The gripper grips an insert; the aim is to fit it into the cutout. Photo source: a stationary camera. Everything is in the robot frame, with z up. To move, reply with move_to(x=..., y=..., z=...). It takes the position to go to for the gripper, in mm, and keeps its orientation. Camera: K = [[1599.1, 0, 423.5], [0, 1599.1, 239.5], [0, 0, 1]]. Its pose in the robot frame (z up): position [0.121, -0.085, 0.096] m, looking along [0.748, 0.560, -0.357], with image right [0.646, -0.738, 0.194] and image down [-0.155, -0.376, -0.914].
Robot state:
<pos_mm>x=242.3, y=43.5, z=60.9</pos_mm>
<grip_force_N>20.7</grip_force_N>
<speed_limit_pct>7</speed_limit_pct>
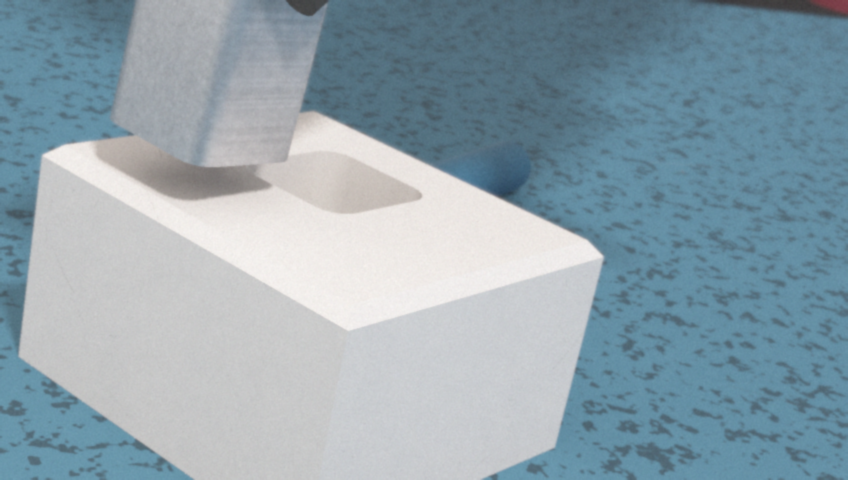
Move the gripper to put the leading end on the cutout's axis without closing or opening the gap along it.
move_to(x=260.6, y=37.4, z=60.9)
